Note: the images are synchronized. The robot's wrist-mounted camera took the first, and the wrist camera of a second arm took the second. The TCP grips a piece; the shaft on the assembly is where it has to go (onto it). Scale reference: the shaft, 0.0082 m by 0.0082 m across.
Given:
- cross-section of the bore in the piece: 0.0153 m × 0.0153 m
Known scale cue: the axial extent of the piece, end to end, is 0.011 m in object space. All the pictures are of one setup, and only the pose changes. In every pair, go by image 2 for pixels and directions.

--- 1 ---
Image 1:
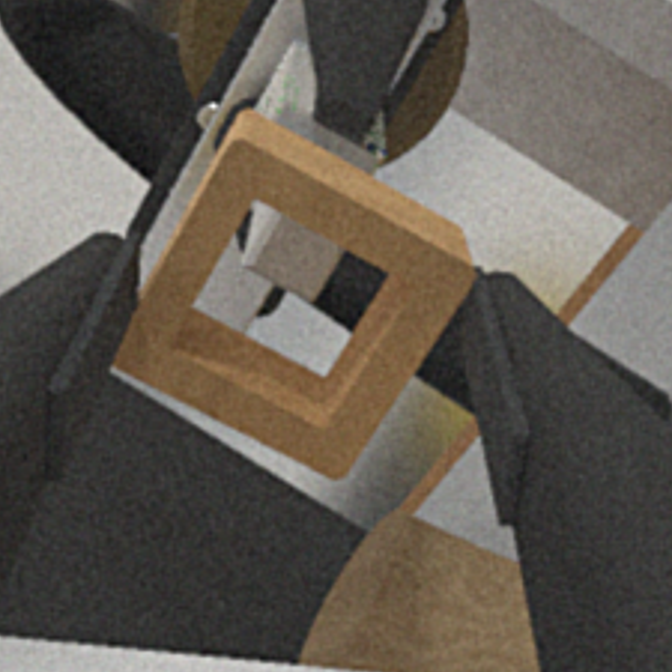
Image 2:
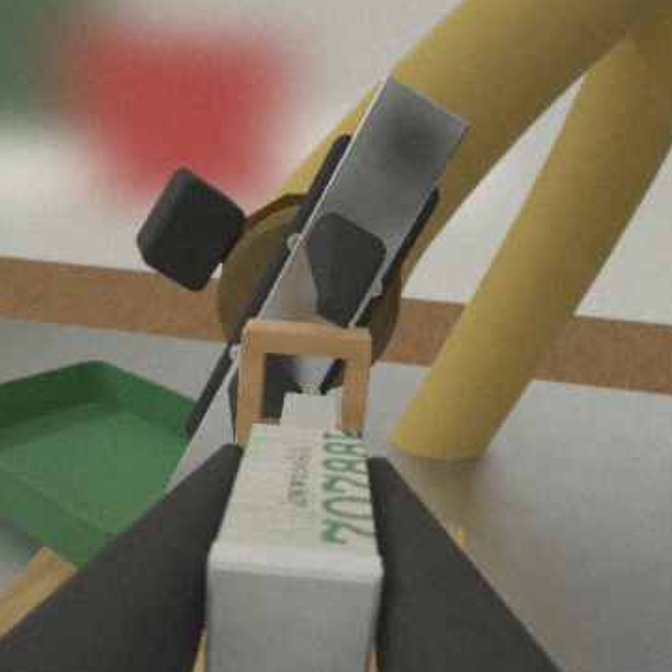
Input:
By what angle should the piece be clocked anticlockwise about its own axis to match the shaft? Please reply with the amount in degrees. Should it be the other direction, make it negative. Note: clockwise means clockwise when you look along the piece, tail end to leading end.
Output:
0

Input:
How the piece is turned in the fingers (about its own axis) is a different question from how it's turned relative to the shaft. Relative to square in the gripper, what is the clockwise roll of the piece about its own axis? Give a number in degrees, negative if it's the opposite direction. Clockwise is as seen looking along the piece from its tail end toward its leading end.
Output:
24
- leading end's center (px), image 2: (302, 397)
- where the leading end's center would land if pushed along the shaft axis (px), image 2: (300, 412)
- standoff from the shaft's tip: 9.8 mm

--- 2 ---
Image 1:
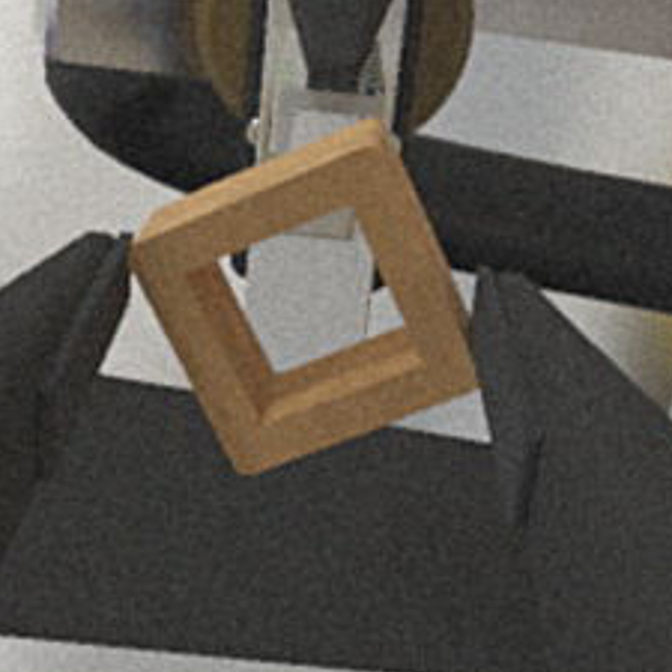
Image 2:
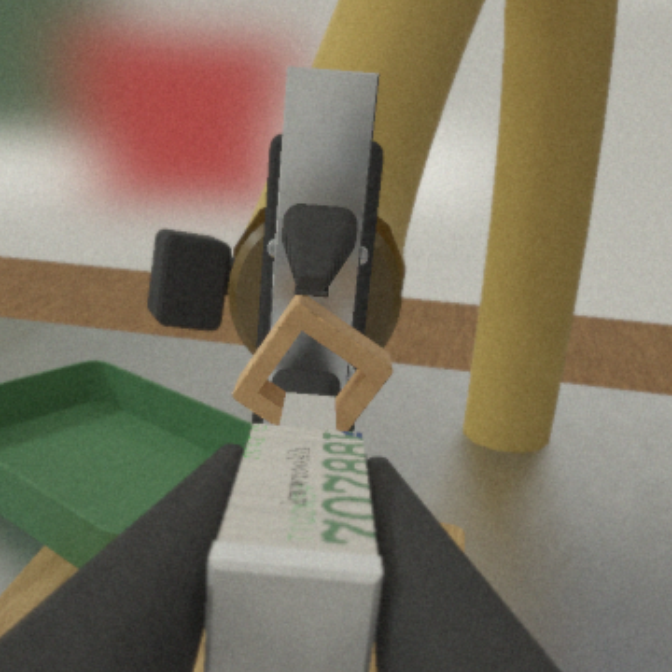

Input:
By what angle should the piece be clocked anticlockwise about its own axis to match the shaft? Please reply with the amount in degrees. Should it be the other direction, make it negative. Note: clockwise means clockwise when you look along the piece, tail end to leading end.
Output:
-30

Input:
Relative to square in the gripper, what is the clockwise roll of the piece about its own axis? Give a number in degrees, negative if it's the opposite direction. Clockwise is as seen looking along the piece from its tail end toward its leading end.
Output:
-30
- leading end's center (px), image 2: (311, 383)
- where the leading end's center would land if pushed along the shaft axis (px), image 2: (308, 416)
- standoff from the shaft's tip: 22.4 mm

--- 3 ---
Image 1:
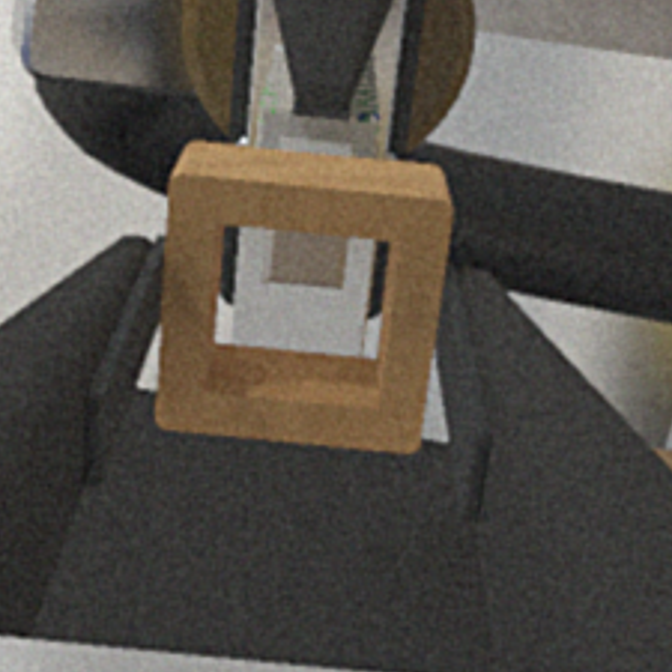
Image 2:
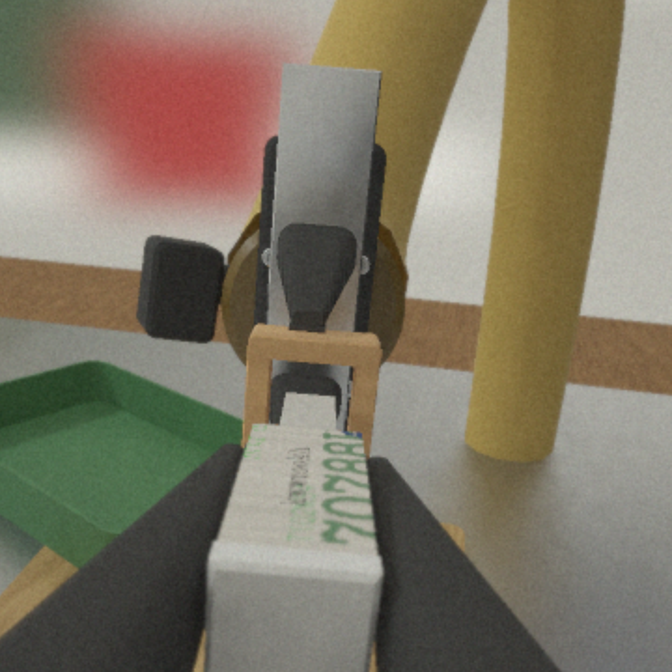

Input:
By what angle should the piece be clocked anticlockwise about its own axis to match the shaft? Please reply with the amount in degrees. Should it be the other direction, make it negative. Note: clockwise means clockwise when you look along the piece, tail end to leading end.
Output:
0

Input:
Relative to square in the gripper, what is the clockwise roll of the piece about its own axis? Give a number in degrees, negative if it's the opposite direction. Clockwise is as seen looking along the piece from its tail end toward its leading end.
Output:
0
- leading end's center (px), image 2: (309, 405)
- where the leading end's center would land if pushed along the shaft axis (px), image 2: (308, 416)
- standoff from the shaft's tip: 7.1 mm
